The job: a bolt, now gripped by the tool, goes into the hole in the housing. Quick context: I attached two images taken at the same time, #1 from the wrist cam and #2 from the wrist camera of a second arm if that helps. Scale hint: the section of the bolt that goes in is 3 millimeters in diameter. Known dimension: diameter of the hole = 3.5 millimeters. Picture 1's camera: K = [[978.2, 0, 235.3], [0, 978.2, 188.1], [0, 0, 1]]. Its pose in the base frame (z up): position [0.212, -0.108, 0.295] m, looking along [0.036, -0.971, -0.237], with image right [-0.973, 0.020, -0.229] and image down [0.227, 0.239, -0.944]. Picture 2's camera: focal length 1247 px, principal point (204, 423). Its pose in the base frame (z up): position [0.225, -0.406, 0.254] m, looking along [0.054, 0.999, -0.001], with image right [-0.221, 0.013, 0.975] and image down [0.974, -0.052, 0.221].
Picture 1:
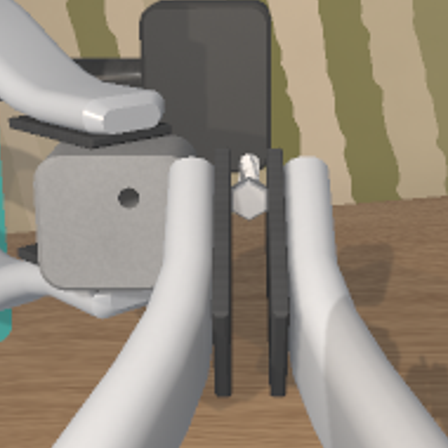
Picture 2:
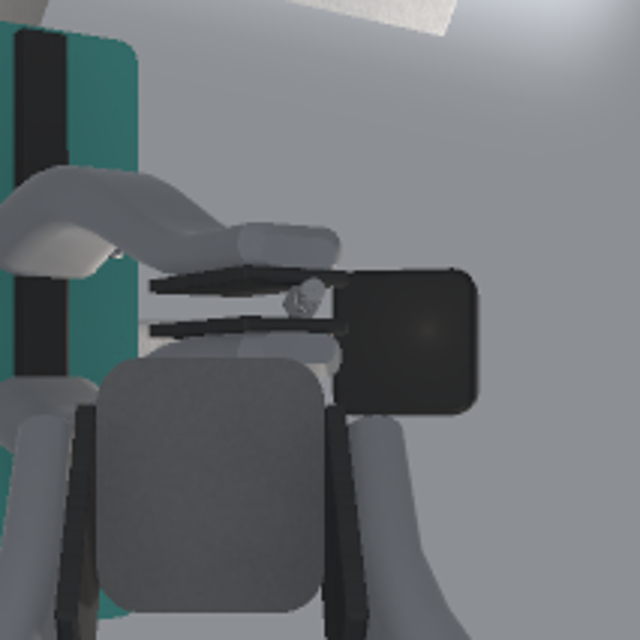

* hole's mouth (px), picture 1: (128, 198)
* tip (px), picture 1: (249, 163)
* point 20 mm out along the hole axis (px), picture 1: (113, 234)
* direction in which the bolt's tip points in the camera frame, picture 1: [0.02, -0.25, 0.97]
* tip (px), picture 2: (313, 289)
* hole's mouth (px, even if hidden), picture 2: (250, 452)
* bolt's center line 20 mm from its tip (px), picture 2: (301, 302)
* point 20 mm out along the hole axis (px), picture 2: (245, 444)
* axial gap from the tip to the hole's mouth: 10.6 mm
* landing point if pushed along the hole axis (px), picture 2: (321, 282)
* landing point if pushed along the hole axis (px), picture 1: (248, 148)
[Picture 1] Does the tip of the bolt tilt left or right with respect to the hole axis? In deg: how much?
right, 1 degree
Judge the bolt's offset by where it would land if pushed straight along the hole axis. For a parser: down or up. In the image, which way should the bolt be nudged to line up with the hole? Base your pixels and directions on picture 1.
down
